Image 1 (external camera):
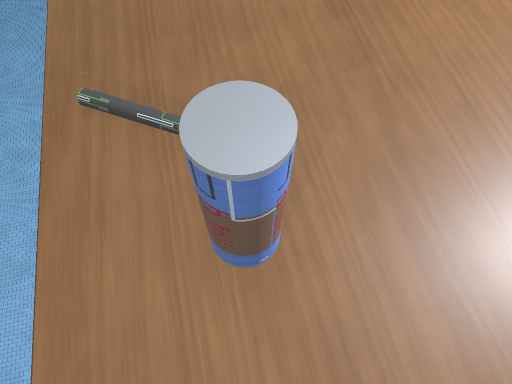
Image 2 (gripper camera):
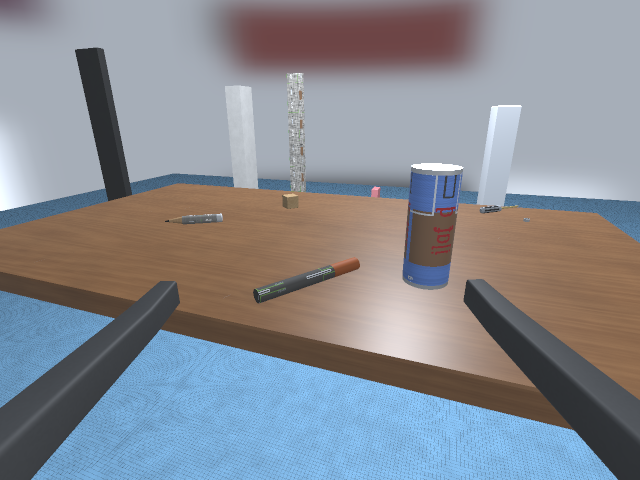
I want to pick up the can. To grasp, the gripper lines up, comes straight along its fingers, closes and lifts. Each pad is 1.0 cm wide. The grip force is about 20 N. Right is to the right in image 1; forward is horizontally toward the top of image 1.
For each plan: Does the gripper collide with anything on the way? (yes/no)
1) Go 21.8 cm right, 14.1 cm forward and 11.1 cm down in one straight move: yes
